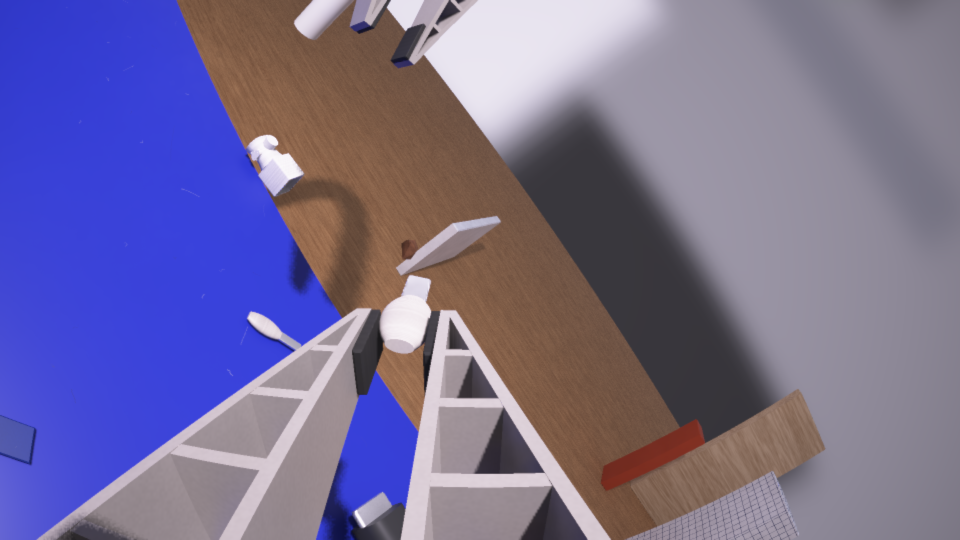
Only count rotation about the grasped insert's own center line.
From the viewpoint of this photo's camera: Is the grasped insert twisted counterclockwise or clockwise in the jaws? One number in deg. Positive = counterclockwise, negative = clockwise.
-12
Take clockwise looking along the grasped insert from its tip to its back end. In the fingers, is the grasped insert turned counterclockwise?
Yes
